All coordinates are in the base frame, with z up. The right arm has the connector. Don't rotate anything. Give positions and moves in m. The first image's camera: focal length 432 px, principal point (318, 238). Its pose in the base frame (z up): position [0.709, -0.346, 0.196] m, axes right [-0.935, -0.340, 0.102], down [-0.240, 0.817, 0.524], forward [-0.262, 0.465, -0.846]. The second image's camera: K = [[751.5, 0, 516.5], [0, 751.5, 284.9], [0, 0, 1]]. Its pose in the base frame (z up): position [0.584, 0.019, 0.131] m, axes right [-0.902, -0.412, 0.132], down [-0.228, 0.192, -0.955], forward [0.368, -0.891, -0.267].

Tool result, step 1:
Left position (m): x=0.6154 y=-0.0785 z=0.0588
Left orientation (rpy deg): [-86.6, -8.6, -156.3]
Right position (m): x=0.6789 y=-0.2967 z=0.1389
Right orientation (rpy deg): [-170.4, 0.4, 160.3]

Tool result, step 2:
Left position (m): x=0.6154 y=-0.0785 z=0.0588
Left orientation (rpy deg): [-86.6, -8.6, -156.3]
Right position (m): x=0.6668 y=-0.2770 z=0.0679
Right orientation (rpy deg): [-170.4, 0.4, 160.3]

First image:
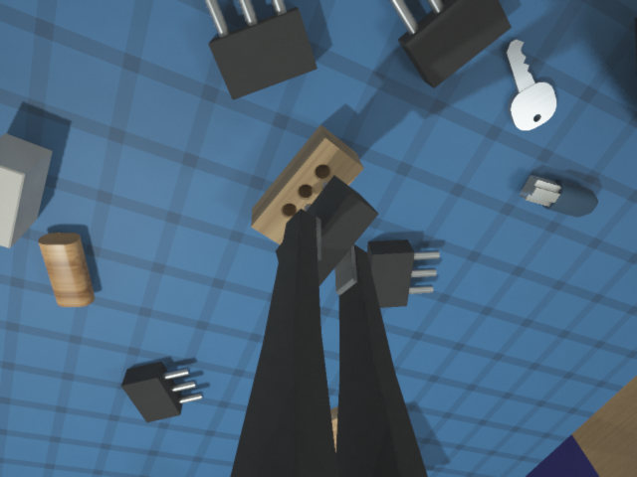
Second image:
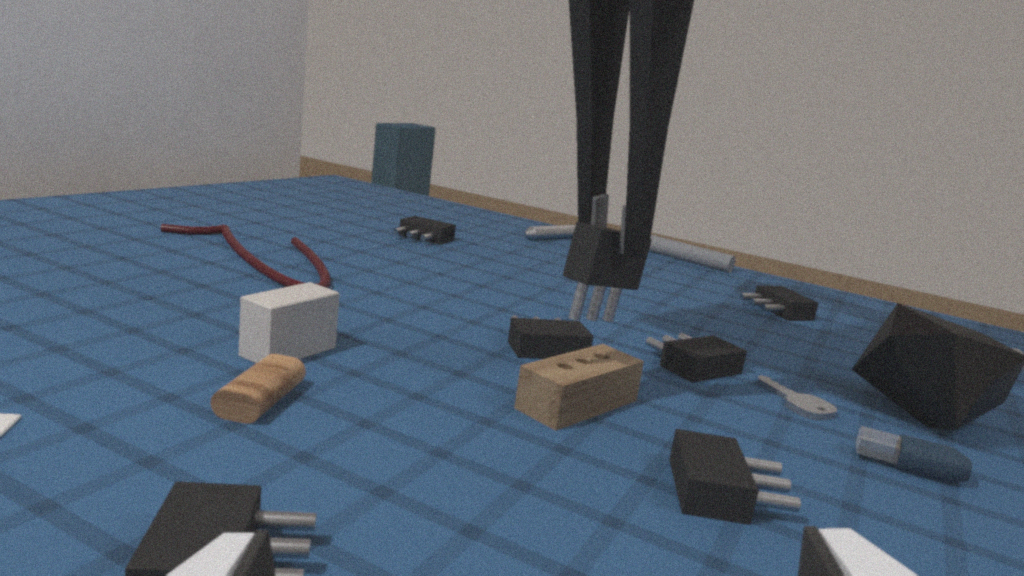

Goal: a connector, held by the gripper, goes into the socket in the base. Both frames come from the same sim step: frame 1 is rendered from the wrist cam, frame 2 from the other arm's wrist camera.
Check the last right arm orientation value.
[-170.4, 0.4, 160.3]
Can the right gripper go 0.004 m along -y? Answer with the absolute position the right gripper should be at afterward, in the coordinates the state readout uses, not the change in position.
x=0.6668 y=-0.2810 z=0.0679
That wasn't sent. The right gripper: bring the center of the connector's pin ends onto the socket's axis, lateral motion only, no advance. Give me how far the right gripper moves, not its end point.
x=-0.0002 y=0.0008 z=0.0000
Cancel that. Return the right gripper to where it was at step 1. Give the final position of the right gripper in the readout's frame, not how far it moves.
x=0.6789 y=-0.2967 z=0.1389
